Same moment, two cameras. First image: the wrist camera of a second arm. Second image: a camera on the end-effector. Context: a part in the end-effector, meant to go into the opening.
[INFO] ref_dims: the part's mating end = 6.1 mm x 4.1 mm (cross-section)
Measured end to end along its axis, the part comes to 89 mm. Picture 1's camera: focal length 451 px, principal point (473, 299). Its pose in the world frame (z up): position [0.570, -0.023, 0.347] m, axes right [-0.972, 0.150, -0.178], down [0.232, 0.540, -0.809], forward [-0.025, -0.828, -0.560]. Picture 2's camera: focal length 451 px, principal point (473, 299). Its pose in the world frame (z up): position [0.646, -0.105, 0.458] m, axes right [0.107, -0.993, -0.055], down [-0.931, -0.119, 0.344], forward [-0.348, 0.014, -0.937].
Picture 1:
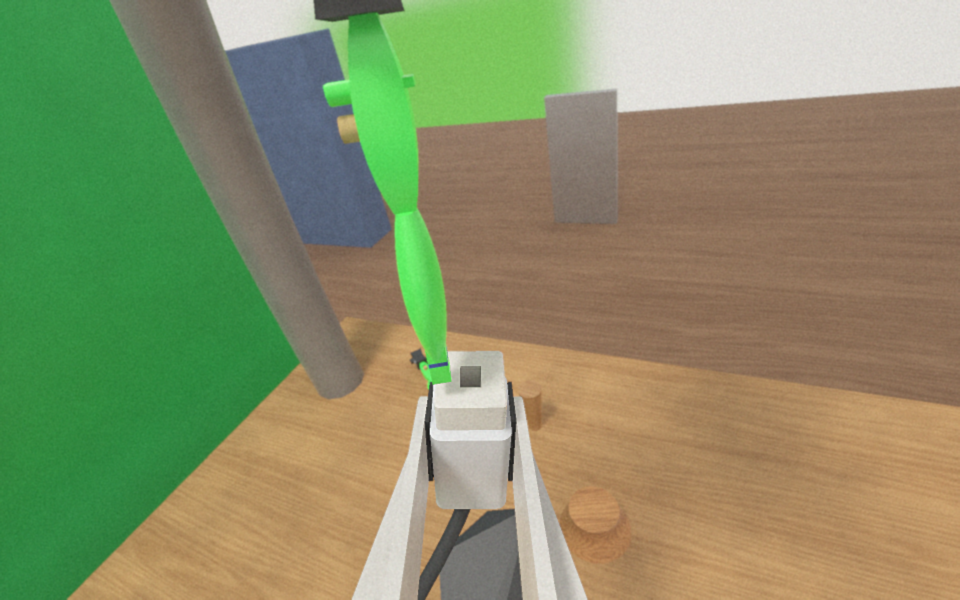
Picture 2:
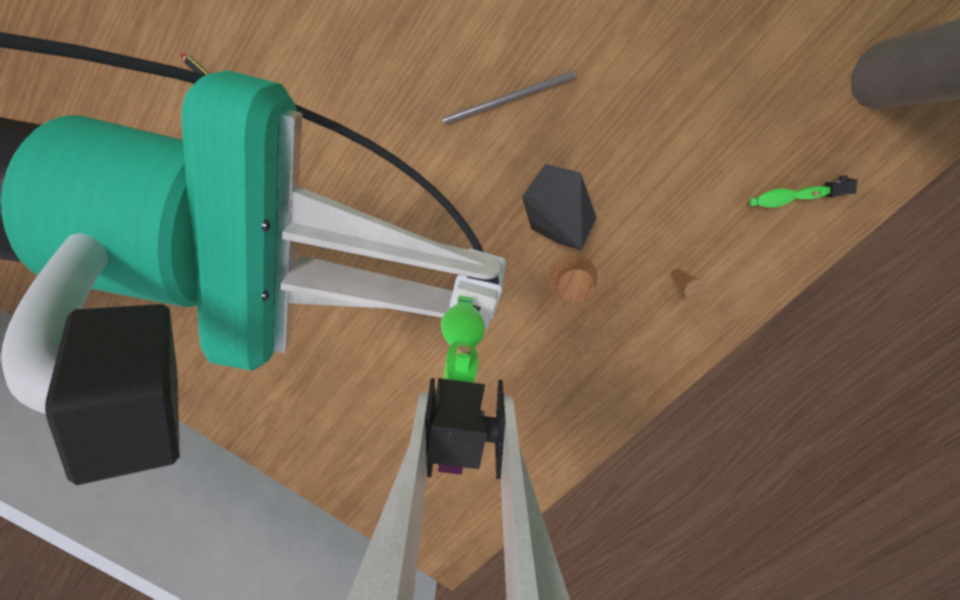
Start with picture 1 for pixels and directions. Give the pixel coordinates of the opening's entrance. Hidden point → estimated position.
(470, 376)
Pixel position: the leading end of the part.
(441, 374)
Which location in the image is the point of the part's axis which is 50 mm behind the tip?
(392, 146)
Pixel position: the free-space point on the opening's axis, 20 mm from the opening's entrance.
(470, 310)
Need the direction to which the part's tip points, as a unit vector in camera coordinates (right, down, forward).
[0.13, 0.85, 0.51]
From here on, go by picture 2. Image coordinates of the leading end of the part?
(464, 300)
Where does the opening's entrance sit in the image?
(472, 309)
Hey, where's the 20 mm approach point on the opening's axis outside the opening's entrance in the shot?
(465, 334)
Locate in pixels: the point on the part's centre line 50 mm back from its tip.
(461, 363)
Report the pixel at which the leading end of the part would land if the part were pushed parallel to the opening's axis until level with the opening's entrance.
(466, 294)
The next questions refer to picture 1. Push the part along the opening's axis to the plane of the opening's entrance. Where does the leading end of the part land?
(442, 390)
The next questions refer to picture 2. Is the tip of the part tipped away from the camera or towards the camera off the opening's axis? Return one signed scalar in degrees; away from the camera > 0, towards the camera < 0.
7.5
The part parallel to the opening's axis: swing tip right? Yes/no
yes
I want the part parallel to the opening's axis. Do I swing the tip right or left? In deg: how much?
right, 5.4°
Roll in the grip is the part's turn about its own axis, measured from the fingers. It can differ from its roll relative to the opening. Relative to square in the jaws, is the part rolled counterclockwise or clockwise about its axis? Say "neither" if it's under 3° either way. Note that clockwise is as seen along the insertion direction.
clockwise
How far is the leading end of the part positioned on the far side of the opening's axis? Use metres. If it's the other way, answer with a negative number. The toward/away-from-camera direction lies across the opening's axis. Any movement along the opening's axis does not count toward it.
-0.0064
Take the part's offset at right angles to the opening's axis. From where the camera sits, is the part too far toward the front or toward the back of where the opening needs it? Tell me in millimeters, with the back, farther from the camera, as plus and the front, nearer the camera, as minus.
-6.4 mm
